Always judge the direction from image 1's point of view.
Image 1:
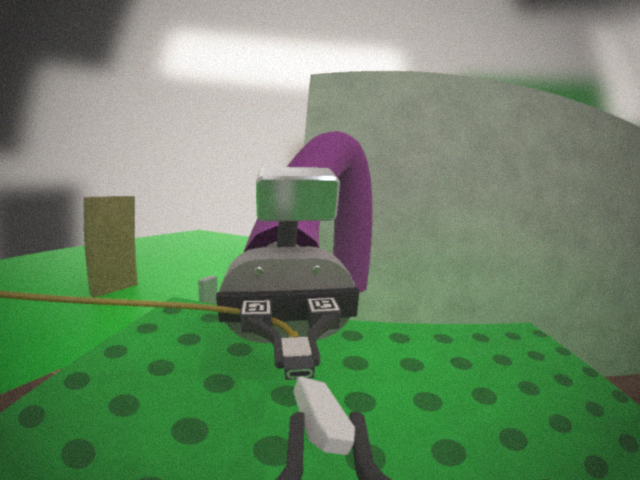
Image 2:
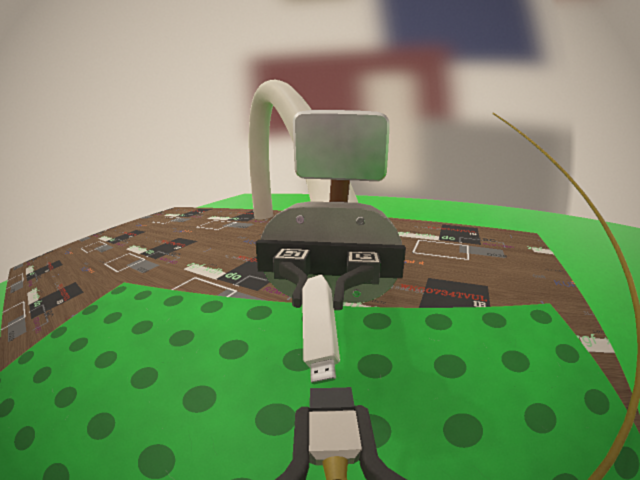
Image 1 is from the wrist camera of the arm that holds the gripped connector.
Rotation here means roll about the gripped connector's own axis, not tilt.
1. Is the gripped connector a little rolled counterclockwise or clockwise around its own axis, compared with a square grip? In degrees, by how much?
18.7° clockwise
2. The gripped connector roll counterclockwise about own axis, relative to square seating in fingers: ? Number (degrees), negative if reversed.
-18.7
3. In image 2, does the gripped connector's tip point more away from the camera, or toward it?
Toward
